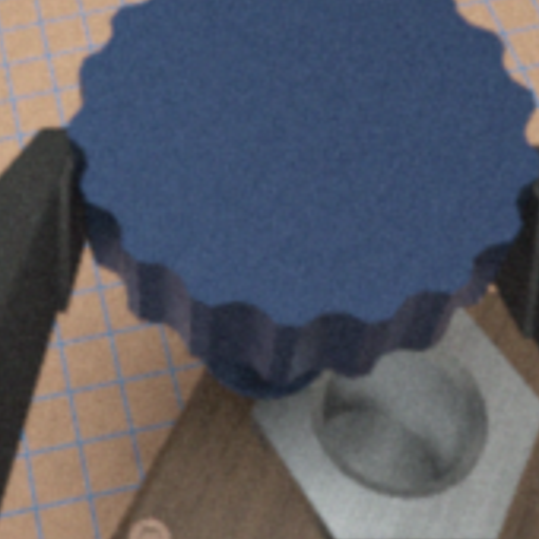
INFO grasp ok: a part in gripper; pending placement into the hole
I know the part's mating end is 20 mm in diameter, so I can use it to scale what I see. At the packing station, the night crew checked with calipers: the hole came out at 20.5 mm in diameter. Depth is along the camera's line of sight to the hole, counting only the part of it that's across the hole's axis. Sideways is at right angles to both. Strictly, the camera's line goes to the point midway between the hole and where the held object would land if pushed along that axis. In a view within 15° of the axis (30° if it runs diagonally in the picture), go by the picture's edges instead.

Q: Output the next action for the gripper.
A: Tilt the part's top 2° nearer to the camera, pivoting on its bottom. Shift the part 20.6 mm to the right and 3.2 mm nearer to the camera. Then slide it straight in.
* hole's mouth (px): (397, 410)
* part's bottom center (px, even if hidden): (262, 338)
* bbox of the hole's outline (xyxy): [323, 342, 473, 483]
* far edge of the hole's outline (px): (413, 346)
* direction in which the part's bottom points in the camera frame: [0.08, 0.57, 0.82]
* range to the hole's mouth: 16.8 cm
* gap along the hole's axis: 2.7 mm
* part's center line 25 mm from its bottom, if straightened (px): (272, 262)
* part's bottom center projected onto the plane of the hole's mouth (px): (261, 345)
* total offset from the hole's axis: 20.8 mm
